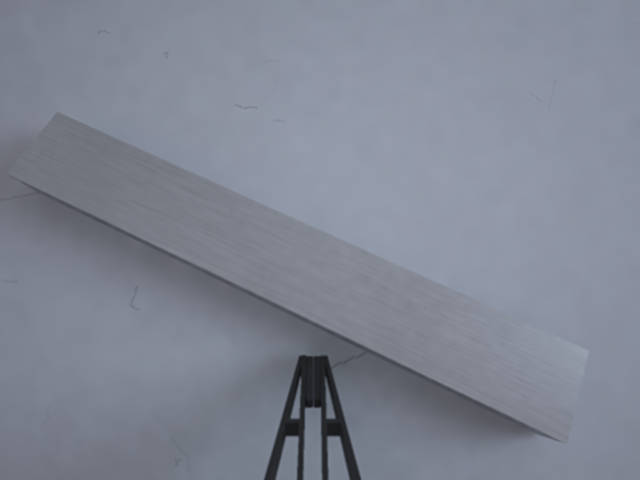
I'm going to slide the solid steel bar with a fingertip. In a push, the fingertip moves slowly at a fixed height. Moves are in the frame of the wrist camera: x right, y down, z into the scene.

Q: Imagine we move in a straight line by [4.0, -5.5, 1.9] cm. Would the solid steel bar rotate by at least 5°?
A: Yes.
